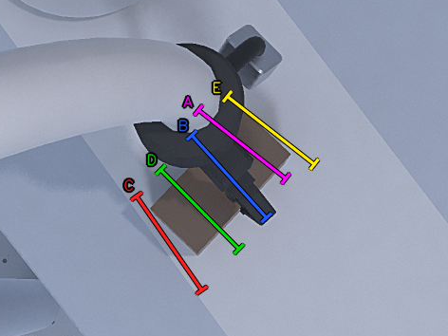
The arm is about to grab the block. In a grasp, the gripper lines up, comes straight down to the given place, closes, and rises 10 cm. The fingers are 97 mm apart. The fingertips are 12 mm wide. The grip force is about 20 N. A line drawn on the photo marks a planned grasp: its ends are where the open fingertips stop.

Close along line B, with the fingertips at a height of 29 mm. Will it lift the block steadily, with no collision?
Yes.
